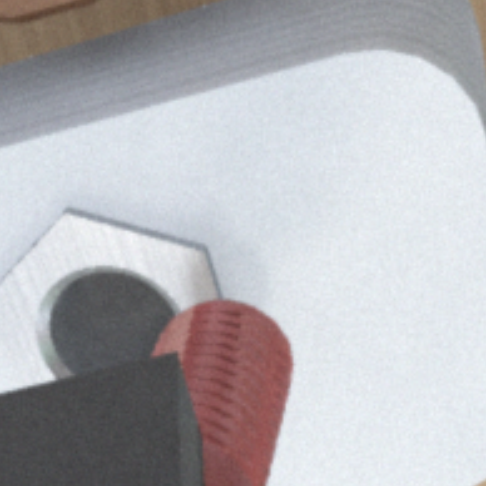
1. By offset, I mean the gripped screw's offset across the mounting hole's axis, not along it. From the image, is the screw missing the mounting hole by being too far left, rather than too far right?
No
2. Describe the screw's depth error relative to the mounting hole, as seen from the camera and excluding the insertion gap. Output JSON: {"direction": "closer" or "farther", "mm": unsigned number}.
{"direction": "closer", "mm": 7.6}
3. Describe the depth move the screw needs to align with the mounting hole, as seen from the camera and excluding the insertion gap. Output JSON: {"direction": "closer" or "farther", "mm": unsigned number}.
{"direction": "farther", "mm": 7.6}
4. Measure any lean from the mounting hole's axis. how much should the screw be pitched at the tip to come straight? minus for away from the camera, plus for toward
+3°
